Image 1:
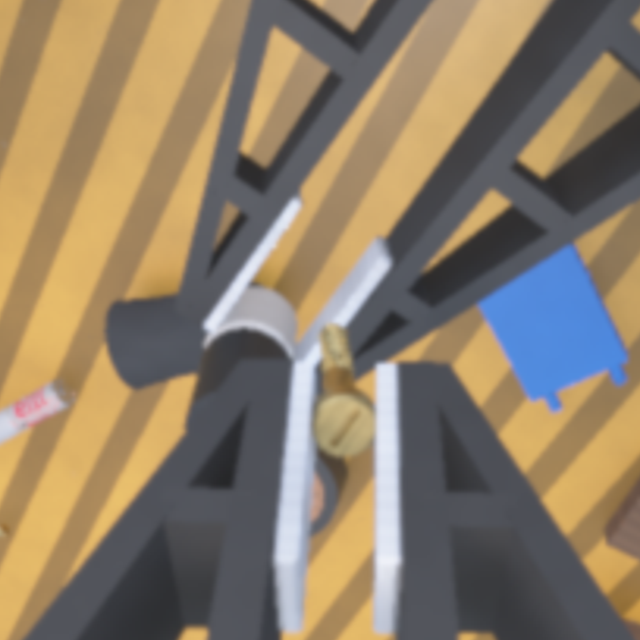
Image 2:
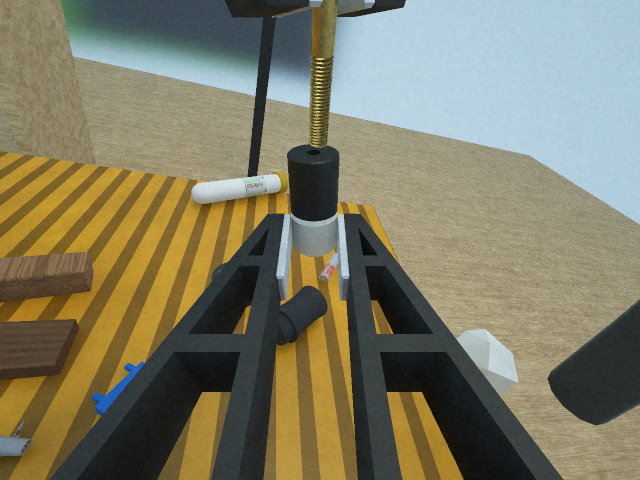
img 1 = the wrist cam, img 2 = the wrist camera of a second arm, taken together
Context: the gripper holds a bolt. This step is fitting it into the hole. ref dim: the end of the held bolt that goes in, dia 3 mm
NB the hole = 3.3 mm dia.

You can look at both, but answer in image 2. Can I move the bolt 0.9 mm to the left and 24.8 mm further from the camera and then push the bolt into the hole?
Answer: No. Tilt the bolt's rear end 3° to the left and 12° further from the camera, pivoting on its tip. Then make that move, and push it straight in.
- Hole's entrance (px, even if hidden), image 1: [233, 433]
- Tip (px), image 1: [332, 335]
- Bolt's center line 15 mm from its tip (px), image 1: [340, 389]
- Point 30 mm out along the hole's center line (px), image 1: [199, 605]
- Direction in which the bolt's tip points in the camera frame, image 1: [-0.07, -0.44, 0.89]
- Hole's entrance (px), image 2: [313, 152]
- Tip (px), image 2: [317, 143]
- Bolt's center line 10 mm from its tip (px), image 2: [321, 75]
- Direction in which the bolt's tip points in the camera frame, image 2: [-0.05, 0.66, 0.75]
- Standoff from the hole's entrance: 10.6 mm
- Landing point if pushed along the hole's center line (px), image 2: [318, 202]
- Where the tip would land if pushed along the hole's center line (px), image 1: [336, 287]
